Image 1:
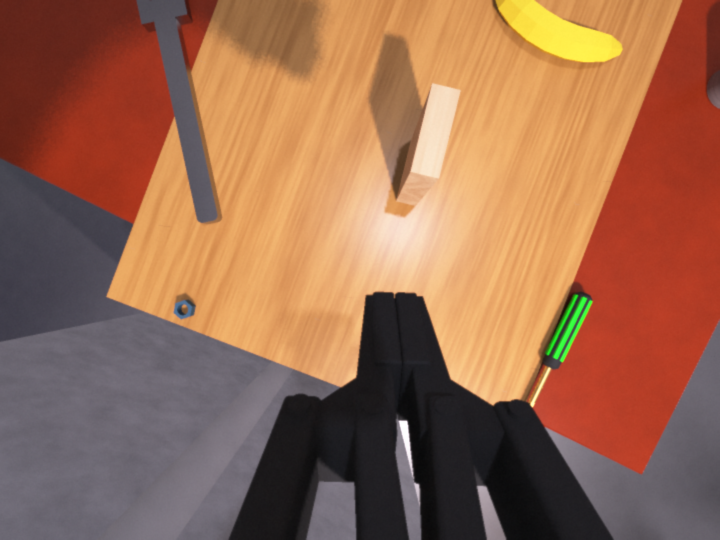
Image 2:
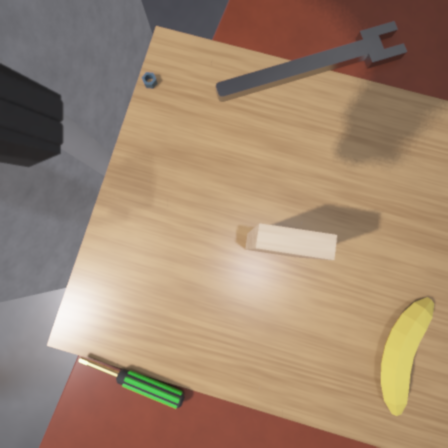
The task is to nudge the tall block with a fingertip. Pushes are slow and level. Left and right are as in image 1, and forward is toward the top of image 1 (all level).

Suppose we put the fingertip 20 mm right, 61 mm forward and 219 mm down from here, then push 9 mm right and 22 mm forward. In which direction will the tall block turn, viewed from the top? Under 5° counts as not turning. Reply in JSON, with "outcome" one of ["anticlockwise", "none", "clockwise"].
{"outcome": "none"}
